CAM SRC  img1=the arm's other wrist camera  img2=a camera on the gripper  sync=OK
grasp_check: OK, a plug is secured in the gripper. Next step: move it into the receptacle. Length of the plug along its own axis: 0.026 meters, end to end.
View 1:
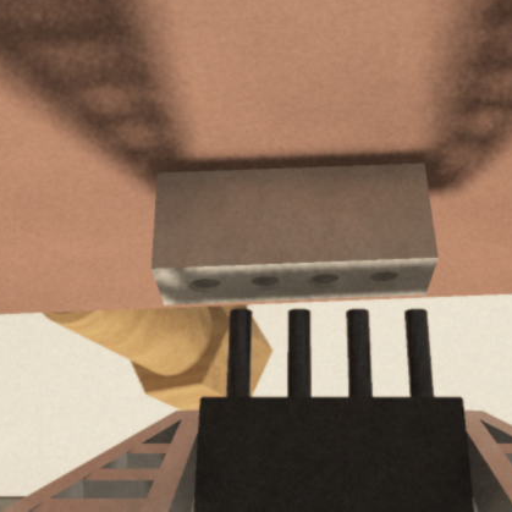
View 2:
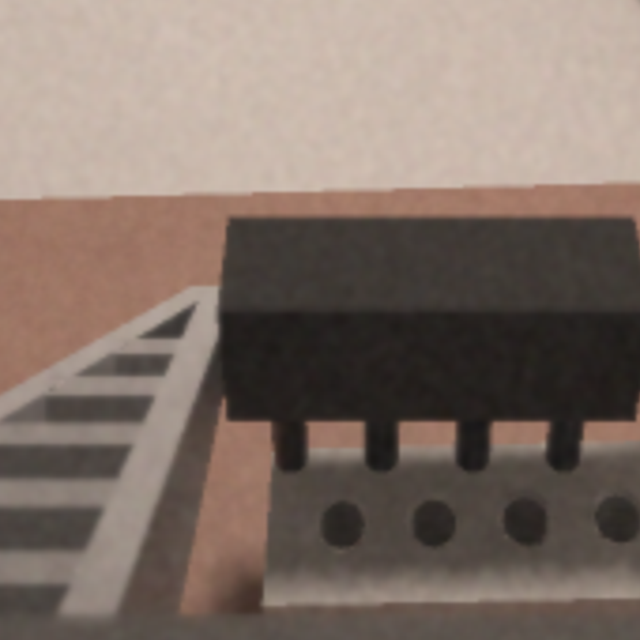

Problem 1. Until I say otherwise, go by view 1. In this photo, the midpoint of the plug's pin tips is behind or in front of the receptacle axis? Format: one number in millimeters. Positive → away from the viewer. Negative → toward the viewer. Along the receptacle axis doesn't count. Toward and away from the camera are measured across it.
4

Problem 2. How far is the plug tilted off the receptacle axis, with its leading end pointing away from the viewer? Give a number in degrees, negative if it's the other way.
-4

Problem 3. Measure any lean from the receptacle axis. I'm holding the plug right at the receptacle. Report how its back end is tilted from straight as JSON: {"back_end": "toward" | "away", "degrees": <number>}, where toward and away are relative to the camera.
{"back_end": "away", "degrees": 4}

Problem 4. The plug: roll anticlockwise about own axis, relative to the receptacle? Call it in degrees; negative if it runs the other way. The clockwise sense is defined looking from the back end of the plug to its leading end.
0

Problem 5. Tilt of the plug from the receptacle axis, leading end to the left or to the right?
Right

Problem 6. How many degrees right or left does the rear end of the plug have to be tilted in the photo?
2° right.

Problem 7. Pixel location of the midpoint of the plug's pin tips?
[328, 311]

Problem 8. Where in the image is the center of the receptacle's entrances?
[295, 282]

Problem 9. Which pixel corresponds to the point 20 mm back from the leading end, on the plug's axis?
[331, 471]

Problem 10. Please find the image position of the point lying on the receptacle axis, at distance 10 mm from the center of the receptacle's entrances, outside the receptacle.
[298, 356]

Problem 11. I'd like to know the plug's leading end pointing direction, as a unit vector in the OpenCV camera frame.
[0.00, -0.86, 0.51]

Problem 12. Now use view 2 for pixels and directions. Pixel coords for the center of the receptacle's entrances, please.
[479, 519]

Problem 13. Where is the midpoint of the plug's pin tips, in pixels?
[426, 455]

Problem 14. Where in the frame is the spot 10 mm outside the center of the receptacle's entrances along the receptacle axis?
[480, 460]

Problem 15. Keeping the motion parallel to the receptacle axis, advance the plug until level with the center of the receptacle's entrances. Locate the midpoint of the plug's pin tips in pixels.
[427, 470]

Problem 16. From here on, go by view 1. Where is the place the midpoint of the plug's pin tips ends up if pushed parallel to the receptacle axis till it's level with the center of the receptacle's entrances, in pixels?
[327, 292]

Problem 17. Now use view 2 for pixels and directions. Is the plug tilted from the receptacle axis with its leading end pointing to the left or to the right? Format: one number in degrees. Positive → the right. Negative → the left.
-2

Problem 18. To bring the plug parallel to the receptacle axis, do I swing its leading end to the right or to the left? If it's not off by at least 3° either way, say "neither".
neither
